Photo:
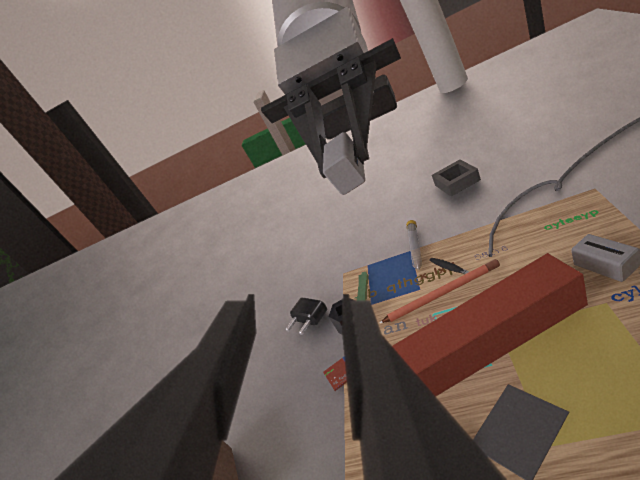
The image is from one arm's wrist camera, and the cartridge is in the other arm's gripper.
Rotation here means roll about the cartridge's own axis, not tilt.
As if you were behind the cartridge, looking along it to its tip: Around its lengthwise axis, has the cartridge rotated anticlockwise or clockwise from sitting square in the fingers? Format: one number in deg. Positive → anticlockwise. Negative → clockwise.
-9.8
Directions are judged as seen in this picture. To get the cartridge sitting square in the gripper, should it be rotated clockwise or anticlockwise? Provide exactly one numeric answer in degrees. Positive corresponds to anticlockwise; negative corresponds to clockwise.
-9.8
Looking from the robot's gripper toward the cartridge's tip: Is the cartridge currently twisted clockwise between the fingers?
yes
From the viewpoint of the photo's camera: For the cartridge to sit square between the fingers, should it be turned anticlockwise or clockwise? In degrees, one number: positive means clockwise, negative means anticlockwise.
9.8
